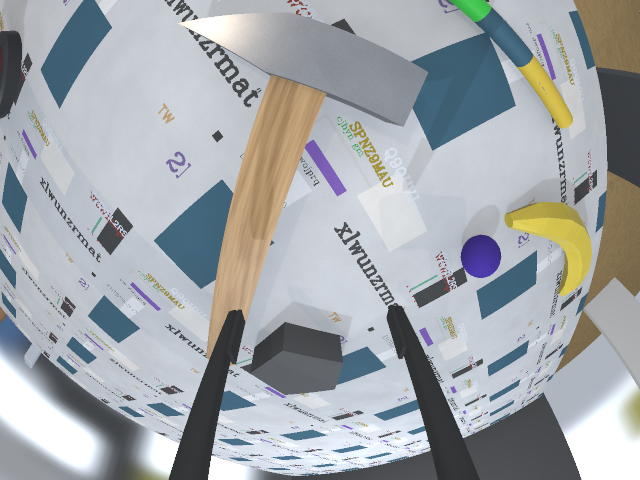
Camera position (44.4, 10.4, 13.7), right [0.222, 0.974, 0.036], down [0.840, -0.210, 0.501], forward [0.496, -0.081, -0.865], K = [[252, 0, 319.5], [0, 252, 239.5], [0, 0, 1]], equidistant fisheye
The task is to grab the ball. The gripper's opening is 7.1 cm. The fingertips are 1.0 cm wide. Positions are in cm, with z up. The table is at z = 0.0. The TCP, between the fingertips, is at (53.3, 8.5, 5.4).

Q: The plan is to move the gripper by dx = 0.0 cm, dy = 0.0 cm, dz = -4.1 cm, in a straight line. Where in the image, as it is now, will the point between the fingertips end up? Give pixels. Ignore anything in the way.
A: (314, 266)

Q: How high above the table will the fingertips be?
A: 1.3 cm

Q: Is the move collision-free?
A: No.

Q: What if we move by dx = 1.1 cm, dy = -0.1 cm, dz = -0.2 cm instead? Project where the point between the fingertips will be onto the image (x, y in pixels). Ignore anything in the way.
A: (319, 327)

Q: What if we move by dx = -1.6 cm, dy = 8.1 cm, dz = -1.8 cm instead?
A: (458, 233)
